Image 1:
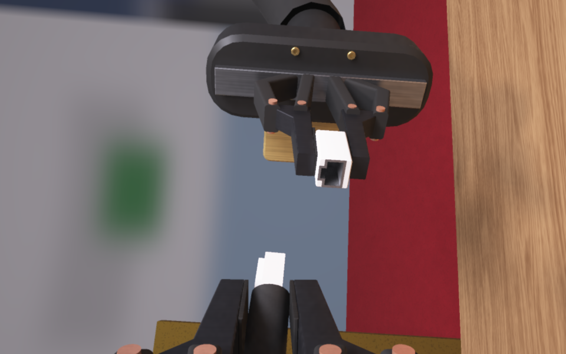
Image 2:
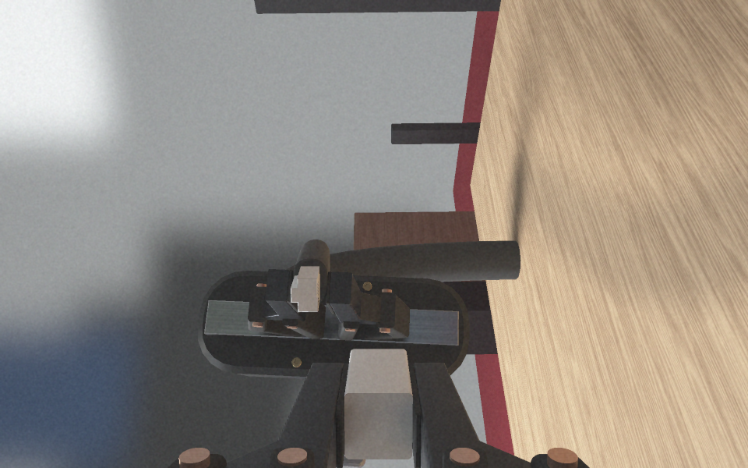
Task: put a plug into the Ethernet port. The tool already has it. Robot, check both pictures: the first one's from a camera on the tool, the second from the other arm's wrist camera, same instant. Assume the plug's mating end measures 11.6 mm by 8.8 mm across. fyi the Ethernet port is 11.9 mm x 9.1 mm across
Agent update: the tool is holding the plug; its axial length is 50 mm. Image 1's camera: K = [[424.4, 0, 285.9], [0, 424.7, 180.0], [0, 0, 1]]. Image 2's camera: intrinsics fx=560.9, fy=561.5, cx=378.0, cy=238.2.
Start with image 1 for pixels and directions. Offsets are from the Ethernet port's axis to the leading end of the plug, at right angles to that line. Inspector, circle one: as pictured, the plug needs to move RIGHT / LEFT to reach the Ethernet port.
Right

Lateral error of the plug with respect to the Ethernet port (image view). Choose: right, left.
Left

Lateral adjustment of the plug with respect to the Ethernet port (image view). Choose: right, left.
Right

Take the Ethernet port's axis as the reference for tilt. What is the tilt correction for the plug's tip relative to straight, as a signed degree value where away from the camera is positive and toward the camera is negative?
+3°

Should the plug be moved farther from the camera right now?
No

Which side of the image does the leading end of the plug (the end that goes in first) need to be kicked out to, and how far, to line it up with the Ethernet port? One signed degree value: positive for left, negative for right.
4°

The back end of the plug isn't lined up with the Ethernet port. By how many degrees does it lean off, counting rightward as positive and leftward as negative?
-4°

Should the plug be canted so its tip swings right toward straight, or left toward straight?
Left
